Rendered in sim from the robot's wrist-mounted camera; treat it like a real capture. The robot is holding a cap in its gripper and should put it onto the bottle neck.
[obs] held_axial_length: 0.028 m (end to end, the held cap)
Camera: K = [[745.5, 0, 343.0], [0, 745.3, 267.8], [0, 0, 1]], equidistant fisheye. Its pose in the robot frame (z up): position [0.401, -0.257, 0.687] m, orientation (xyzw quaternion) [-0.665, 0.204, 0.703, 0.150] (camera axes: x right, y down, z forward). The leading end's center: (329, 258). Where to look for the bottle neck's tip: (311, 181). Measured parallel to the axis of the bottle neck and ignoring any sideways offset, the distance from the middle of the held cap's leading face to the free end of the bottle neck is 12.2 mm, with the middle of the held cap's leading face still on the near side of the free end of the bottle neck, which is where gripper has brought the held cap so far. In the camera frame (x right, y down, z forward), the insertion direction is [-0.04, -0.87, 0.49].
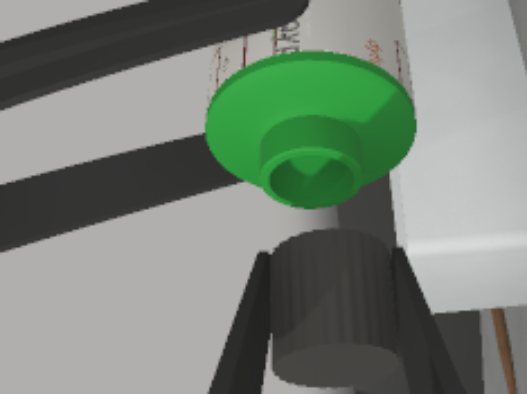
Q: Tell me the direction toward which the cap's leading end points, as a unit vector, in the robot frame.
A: [0.03, 1.00, 0.00]

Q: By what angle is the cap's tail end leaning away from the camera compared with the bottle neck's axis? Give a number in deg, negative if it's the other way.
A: 1.3

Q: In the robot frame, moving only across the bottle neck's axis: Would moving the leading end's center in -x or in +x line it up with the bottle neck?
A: +x

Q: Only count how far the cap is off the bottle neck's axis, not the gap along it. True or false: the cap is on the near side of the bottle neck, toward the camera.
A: False

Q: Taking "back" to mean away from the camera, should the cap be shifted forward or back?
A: forward

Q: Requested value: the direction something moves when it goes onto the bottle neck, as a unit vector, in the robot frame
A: [0.00, 1.00, -0.03]
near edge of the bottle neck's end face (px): (310, 150)
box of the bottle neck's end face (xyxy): [261, 150, 361, 208]
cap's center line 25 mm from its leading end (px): (335, 353)
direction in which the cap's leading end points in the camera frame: [-0.06, -0.88, 0.46]
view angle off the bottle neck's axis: 54.2°
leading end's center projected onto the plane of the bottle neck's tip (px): (328, 217)
